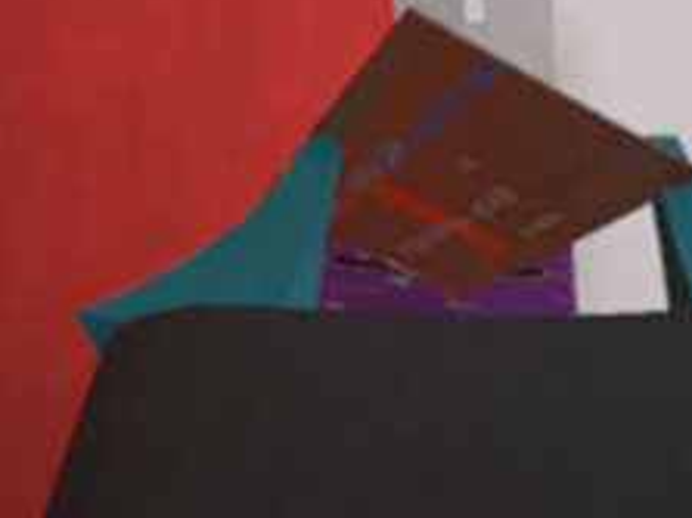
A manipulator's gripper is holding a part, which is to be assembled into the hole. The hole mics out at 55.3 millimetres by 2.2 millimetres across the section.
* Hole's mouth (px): (437, 268)
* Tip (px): (361, 251)
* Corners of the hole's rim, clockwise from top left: (331, 255), (542, 268), (542, 276), (330, 263)
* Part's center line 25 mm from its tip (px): (403, 221)
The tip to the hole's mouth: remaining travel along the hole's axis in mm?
Hard to tell from this far: about 4 to 25 mm. A closer look would settle it.
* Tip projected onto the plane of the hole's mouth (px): (360, 269)
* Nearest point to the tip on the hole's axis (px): (444, 250)
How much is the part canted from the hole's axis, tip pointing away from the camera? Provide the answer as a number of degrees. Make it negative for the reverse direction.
-4
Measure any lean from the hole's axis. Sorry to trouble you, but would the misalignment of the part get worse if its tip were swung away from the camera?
No
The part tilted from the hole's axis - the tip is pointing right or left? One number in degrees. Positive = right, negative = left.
-19
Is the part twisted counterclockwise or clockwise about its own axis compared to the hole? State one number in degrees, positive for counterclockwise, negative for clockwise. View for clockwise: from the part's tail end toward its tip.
-16
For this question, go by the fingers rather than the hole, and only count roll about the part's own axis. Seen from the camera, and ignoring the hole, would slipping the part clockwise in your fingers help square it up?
No
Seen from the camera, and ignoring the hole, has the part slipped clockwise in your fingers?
Yes
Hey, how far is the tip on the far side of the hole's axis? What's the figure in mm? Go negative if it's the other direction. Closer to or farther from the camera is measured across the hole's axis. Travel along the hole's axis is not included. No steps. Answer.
-5
